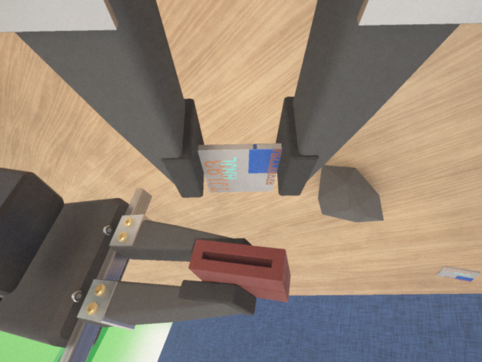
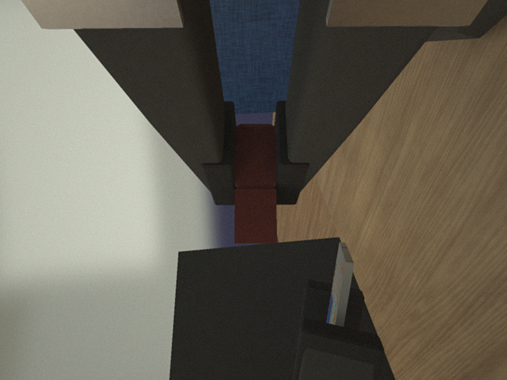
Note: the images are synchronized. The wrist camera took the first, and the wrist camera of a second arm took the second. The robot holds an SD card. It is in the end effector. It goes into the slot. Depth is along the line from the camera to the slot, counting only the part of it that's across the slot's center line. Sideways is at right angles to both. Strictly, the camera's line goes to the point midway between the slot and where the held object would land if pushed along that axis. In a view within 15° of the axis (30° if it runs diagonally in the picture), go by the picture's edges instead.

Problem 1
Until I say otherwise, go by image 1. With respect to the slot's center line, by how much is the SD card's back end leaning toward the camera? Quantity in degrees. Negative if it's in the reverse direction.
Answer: 14
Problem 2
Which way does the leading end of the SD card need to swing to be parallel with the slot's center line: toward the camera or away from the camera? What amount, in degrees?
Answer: toward, 14°
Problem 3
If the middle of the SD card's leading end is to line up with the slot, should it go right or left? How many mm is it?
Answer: left, 12.0 mm
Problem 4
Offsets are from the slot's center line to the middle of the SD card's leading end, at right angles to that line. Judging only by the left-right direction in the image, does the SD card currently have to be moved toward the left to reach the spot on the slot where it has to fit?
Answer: Yes
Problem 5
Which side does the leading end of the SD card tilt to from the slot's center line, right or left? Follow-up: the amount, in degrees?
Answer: left, 6°
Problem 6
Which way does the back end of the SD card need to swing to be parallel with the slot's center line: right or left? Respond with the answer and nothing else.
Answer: left
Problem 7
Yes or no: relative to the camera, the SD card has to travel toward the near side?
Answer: Yes
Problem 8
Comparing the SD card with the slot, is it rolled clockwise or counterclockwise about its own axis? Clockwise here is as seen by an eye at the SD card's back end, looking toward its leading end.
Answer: counterclockwise
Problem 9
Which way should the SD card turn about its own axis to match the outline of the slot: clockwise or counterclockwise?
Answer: clockwise
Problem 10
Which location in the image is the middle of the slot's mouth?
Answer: (236, 258)
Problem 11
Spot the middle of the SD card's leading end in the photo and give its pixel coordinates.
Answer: (240, 189)
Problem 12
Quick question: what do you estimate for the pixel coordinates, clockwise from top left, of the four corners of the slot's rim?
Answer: (203, 250), (272, 259), (271, 267), (201, 258)
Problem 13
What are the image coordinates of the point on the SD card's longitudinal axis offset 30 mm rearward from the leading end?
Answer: (240, 150)
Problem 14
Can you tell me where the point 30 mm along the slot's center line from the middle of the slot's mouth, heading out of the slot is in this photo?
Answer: (211, 219)
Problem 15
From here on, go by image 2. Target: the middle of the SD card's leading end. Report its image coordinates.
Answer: (345, 250)
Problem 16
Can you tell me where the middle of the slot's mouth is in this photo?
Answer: (255, 242)
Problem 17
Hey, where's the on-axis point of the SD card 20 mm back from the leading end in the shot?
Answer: (335, 316)
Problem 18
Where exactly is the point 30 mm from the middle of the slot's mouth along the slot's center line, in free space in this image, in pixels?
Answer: (256, 348)
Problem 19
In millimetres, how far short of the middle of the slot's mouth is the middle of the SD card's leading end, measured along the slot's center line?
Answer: 2.5 mm
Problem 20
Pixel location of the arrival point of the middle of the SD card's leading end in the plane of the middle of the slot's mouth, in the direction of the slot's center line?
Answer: (345, 242)
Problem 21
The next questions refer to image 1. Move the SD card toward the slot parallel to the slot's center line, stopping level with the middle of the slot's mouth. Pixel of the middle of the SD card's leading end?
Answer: (242, 192)
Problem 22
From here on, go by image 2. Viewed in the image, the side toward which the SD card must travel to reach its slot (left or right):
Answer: Left
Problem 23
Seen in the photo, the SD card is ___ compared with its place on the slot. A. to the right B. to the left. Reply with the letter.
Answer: A
